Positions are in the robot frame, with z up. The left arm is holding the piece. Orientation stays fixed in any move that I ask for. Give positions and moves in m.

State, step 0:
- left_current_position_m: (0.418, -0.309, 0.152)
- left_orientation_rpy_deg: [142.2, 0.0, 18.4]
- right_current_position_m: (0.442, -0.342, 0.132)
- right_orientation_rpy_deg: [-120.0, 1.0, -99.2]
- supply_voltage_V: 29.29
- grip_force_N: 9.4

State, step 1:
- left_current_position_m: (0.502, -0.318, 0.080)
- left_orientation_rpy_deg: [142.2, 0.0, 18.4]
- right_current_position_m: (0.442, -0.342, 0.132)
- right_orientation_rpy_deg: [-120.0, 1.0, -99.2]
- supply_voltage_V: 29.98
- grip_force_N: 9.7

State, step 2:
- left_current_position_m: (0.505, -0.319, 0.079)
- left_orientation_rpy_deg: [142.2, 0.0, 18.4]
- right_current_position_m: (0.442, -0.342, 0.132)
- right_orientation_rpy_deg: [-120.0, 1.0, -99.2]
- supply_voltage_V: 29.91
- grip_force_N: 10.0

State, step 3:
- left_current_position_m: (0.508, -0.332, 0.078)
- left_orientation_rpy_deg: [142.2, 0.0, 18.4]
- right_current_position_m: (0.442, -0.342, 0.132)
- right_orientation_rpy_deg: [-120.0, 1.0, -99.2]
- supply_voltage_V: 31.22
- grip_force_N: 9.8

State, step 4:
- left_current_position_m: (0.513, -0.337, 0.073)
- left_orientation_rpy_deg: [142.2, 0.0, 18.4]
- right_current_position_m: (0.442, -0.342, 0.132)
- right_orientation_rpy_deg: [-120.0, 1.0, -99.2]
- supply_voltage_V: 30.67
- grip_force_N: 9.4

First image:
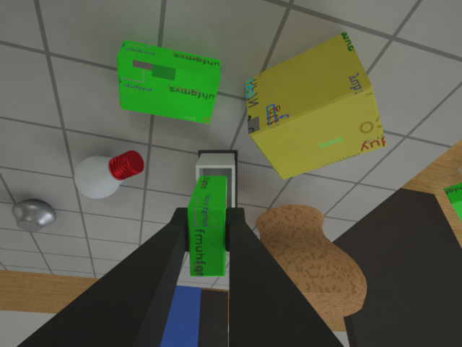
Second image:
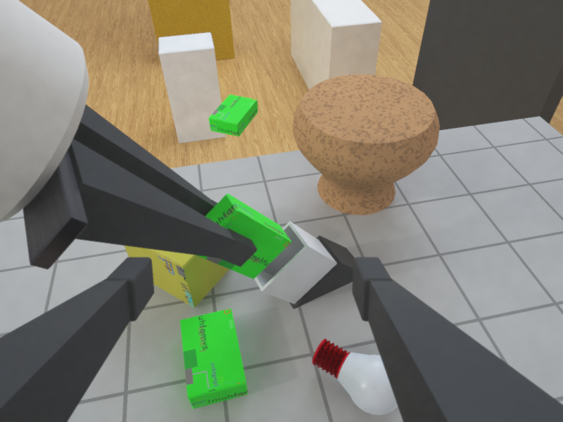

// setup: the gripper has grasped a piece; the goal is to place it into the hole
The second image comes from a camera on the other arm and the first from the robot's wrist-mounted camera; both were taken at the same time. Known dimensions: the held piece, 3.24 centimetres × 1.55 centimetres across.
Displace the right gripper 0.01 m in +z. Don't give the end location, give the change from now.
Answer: (0.000, 0.000, 0.010)
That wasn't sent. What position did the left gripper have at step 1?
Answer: (0.502, -0.318, 0.080)
